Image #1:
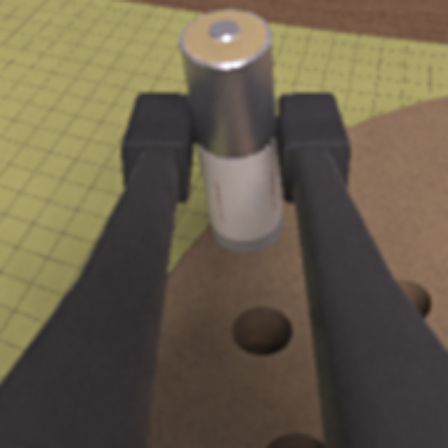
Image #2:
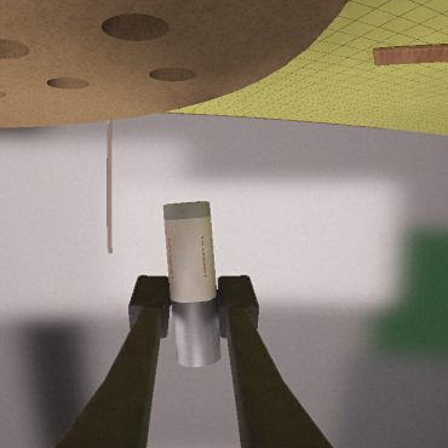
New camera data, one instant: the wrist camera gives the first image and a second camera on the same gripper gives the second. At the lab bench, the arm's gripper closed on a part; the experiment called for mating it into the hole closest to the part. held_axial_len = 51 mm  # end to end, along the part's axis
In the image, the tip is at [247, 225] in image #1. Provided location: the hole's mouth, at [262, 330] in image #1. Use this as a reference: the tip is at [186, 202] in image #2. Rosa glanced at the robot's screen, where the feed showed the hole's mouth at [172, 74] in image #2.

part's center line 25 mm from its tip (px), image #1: [237, 144]
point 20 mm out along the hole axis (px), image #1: [265, 286]
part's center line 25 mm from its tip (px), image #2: [192, 284]
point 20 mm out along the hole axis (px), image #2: [172, 139]
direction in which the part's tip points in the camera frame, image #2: [-0.08, -0.99, 0.11]
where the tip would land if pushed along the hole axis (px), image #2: [186, 77]
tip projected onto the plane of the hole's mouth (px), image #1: [245, 321]
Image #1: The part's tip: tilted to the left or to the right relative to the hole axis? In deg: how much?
right, 4°
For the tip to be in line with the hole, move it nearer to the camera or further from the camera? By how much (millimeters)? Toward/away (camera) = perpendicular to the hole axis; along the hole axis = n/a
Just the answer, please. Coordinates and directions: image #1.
nearer, 3 mm
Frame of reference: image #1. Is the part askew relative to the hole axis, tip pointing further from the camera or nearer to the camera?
further
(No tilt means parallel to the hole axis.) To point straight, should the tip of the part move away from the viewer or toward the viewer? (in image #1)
toward
